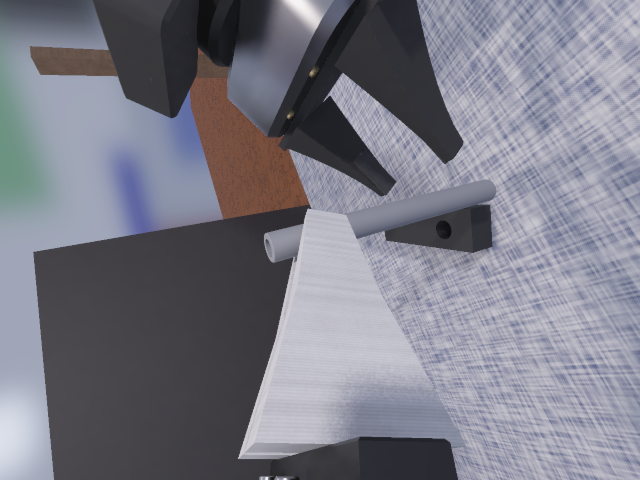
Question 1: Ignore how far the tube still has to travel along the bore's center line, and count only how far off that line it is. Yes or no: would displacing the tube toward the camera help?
No

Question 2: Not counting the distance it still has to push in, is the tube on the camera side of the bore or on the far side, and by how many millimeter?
On the camera side, 35.5 mm.

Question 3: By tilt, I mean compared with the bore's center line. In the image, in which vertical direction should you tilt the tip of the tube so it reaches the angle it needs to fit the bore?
Down

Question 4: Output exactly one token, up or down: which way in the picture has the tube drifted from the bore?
up

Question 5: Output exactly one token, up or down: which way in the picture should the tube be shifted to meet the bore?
down

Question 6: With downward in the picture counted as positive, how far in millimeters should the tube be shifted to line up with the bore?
+16.2 mm

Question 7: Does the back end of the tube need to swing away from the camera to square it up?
No
